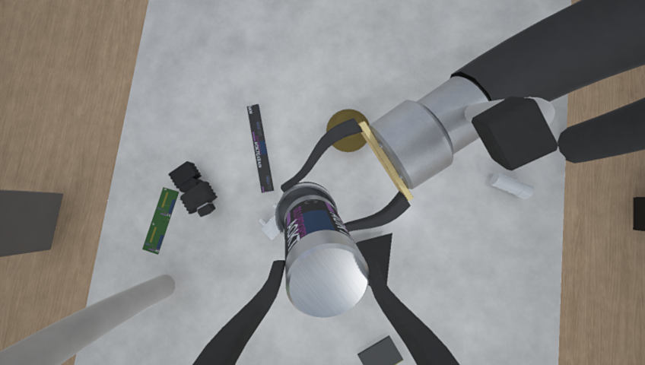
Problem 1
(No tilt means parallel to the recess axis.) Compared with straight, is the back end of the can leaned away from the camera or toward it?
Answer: Away from the camera

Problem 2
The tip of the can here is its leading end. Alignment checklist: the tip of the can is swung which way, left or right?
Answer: left

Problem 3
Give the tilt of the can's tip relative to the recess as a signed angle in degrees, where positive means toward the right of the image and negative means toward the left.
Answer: -5°

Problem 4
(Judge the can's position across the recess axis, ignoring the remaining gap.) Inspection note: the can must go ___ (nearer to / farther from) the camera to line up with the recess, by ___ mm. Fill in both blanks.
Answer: Nearer to, 2 mm

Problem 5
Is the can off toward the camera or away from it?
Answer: away

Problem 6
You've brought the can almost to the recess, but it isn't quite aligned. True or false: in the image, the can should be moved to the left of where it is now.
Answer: True
